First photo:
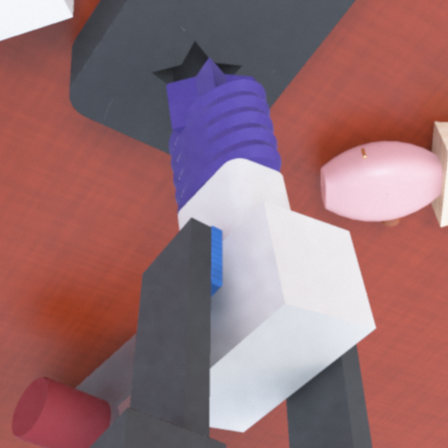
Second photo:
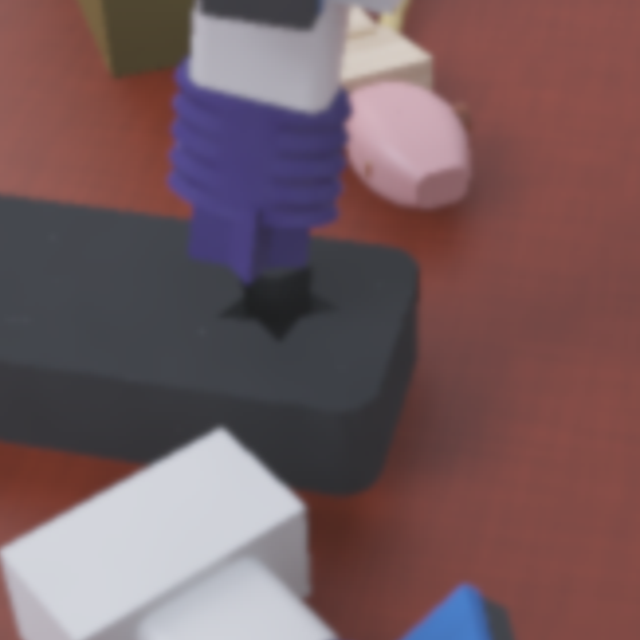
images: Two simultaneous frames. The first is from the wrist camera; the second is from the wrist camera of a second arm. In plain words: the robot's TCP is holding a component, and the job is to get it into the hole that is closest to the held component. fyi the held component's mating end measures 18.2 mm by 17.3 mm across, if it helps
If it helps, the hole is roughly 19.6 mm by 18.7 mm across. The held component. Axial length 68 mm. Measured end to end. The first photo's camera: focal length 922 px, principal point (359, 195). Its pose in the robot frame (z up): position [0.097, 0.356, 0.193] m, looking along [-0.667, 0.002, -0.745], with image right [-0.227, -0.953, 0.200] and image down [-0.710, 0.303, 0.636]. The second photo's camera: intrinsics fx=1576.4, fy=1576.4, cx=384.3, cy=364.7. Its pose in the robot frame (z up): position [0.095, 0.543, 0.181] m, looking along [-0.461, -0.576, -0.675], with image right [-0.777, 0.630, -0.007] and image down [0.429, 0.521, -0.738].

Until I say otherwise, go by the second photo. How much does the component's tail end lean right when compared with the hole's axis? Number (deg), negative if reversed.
9
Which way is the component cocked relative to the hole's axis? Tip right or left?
Left
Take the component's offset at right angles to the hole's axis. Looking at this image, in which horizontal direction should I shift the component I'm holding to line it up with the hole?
To the right.
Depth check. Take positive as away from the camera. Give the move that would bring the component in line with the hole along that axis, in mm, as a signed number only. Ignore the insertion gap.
-1.0
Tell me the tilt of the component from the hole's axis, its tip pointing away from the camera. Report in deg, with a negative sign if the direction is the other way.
-5
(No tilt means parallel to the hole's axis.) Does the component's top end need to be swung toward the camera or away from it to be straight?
The top end needs to be swung toward the camera.
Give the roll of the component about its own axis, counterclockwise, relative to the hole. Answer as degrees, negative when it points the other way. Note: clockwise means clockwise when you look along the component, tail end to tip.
-1
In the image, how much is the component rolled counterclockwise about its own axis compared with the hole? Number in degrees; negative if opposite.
-1
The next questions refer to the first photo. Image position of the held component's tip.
(210, 89)
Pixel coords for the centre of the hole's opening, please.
(198, 81)
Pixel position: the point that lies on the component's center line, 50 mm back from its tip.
(245, 284)
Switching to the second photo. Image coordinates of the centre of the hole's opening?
(277, 300)
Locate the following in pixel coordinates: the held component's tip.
(247, 252)
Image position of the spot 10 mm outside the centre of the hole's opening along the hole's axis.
(274, 251)
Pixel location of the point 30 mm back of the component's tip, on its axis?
(266, 78)
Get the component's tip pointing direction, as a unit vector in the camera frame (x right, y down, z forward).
[-0.14, 0.79, 0.59]
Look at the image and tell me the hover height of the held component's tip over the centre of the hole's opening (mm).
9.4 mm
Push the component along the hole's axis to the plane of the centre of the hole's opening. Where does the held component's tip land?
(250, 298)
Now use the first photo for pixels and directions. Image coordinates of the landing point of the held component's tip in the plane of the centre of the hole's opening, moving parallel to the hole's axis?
(207, 66)
